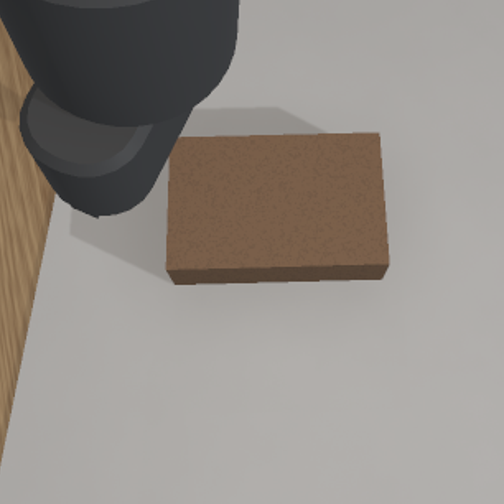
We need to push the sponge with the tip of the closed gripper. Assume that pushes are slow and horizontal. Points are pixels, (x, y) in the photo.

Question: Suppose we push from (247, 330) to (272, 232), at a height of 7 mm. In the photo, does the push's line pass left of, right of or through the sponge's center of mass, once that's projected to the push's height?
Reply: Through it

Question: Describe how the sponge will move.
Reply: It slides along with almost no turn.
